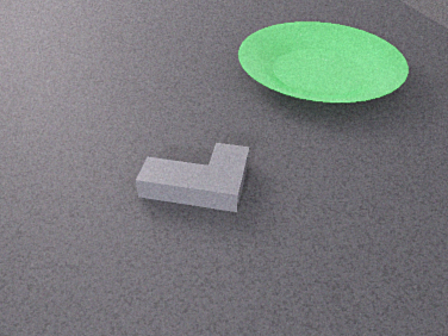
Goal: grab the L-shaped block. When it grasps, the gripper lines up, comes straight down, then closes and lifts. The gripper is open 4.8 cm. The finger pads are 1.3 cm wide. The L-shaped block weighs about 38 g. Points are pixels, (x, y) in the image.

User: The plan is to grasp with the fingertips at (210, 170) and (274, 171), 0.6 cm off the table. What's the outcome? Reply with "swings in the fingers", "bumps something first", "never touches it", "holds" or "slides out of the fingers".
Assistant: bumps something first
